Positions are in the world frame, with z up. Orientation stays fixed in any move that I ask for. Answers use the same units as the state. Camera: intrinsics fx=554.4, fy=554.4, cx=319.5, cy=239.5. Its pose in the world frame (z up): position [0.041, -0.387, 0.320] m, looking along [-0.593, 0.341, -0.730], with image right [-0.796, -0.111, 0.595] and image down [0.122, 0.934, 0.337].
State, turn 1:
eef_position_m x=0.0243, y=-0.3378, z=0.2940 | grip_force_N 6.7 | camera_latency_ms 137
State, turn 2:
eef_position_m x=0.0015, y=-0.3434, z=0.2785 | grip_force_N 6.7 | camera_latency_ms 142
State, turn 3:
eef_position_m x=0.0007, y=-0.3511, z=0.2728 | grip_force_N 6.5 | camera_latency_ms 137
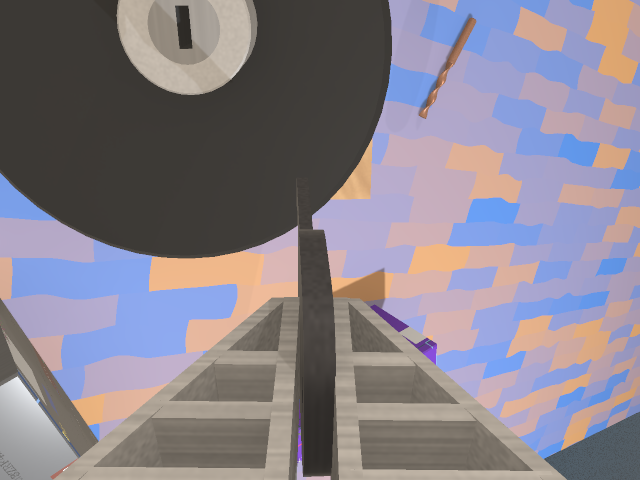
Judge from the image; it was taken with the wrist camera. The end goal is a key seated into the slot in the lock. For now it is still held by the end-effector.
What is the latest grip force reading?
6.5 N
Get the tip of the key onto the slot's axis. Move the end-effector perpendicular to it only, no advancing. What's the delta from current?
x=0.0210, y=-0.0260, z=-0.0122
